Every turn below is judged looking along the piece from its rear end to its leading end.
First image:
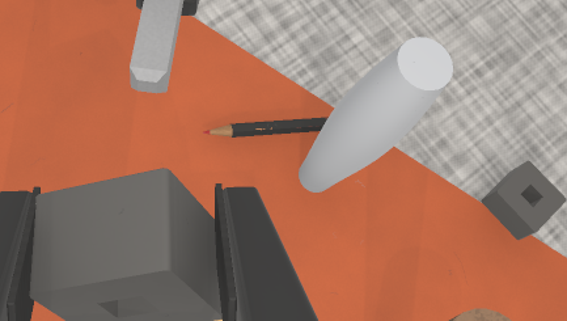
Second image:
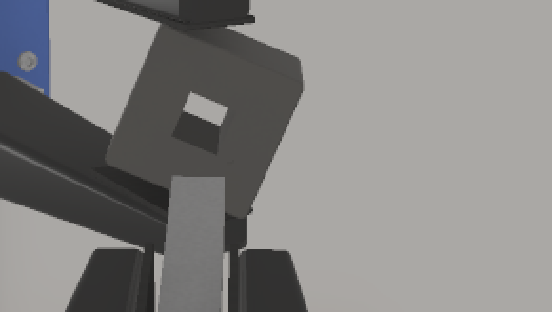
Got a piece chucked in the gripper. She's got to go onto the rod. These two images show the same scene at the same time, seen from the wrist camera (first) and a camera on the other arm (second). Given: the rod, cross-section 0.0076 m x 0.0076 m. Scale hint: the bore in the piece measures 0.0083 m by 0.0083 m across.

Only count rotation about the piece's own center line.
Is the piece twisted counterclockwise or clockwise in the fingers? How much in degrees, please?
22.5 degrees counterclockwise

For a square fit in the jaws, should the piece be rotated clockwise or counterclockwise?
clockwise
